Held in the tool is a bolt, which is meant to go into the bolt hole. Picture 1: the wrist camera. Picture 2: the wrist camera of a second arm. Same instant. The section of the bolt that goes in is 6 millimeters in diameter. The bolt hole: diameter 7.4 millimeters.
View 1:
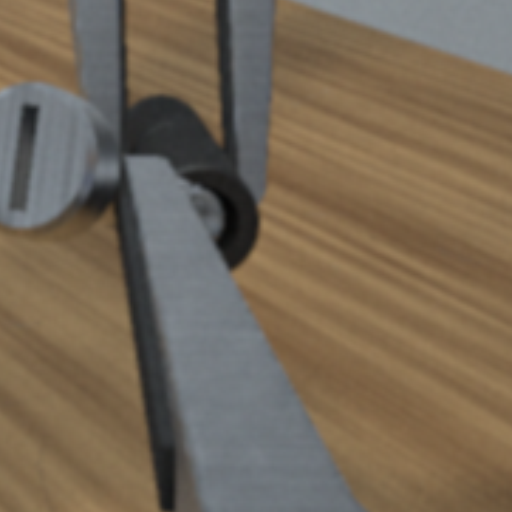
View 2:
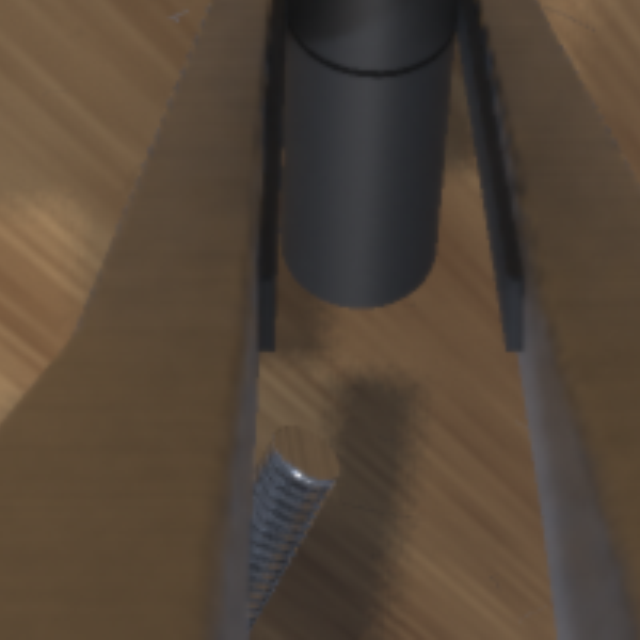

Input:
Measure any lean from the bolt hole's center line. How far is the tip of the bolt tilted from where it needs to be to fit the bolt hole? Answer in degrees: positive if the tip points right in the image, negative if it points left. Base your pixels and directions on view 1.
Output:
+26°
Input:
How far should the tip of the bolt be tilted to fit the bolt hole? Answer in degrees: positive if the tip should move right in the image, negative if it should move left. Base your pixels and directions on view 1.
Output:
-26°
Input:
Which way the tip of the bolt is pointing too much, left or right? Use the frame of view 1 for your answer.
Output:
It points too much to the right.
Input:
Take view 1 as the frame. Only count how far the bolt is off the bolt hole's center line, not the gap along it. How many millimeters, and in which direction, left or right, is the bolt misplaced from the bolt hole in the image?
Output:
3.3 mm, left
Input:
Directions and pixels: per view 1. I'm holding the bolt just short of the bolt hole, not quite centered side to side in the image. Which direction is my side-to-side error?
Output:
Leftward.
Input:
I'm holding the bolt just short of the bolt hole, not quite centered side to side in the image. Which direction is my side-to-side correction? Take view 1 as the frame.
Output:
Rightward.
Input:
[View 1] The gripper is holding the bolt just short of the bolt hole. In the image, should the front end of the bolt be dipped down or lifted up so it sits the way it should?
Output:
up
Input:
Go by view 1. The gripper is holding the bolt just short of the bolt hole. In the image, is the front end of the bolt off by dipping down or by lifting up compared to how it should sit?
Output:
down
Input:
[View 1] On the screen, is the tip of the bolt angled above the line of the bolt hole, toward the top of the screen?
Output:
No
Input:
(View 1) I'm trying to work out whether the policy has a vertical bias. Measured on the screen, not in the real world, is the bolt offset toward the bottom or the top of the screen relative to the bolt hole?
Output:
Top
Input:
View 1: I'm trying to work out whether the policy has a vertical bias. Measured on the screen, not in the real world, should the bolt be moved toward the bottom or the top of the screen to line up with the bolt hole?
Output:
Bottom
